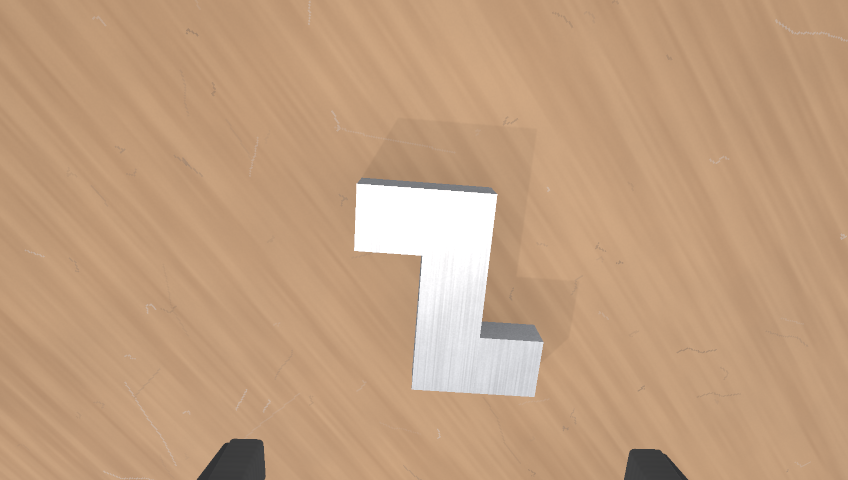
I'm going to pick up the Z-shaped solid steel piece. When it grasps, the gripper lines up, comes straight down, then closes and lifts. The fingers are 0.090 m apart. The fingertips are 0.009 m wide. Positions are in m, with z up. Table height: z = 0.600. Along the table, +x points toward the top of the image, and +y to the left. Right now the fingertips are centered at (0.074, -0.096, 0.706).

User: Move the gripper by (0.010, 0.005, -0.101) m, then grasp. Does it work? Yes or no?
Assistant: Yes
